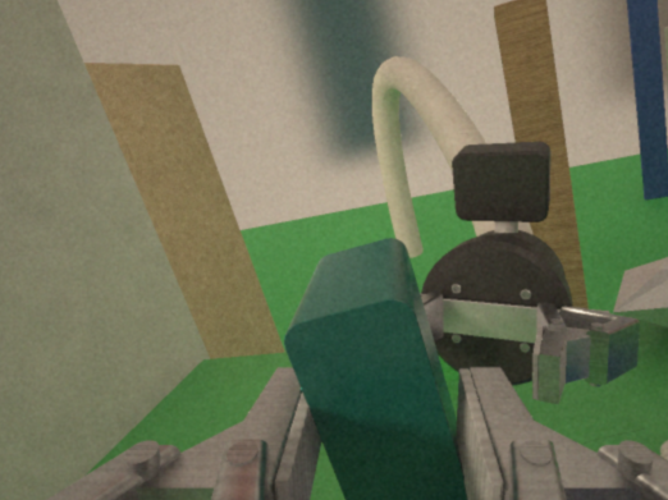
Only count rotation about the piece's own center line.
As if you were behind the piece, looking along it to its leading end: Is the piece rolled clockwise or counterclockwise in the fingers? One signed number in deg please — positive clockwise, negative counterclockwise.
-16
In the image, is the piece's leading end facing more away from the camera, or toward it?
Away
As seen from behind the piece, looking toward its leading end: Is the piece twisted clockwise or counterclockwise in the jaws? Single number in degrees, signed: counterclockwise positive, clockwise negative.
16
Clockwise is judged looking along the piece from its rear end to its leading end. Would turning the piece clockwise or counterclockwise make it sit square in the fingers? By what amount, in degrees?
Clockwise, 16°
